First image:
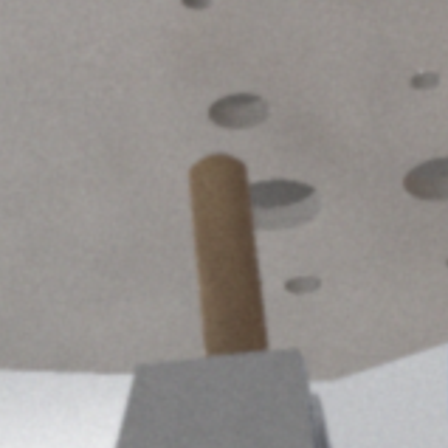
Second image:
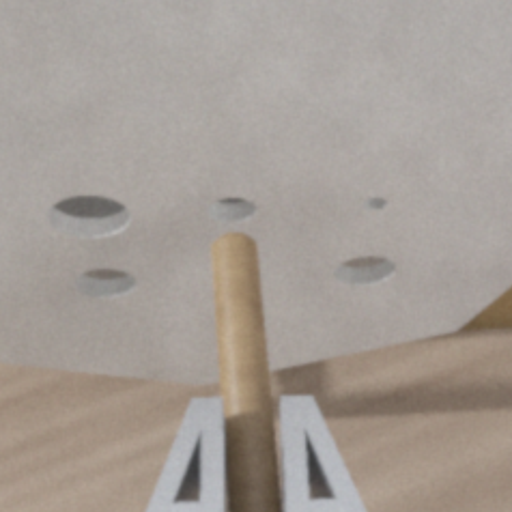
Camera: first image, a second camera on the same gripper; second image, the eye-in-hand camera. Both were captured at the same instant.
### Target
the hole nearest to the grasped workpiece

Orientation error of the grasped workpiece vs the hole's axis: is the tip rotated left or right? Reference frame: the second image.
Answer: Left
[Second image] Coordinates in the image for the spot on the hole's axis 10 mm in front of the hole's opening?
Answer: (236, 292)
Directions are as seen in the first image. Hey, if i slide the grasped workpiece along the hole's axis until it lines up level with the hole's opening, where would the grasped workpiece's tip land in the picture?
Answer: (214, 116)
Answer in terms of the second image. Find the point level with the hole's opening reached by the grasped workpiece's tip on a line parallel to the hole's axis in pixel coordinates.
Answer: (231, 200)
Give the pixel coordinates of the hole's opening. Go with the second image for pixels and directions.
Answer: (232, 210)
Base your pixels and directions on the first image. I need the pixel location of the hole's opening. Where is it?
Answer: (239, 111)
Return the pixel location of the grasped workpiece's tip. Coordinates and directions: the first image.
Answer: (216, 164)
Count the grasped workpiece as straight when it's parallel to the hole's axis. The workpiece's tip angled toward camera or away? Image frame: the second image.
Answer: toward
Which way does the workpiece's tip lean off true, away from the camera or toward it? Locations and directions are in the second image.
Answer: Toward
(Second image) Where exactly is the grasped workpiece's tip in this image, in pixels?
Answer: (233, 239)
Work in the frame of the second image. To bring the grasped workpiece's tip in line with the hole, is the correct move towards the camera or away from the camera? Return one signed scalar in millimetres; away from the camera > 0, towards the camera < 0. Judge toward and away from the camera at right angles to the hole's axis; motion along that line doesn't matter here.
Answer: 2.2
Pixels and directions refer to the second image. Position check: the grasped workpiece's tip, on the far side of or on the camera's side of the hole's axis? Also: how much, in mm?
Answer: 2.2 mm to the camera's side
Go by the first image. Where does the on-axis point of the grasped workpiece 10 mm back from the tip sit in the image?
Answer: (228, 270)
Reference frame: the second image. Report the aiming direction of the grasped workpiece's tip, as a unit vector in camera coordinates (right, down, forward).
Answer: [-0.07, -0.81, 0.58]
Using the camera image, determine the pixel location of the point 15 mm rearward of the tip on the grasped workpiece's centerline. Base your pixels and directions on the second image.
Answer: (244, 375)
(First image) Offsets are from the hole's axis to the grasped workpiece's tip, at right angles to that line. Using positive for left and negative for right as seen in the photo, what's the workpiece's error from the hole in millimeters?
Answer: +2.2 mm
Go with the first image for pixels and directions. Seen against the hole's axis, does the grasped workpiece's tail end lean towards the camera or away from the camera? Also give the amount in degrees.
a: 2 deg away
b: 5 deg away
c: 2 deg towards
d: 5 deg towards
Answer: c
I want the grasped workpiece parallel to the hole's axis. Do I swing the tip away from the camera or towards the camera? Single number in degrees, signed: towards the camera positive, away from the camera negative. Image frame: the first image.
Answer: 2
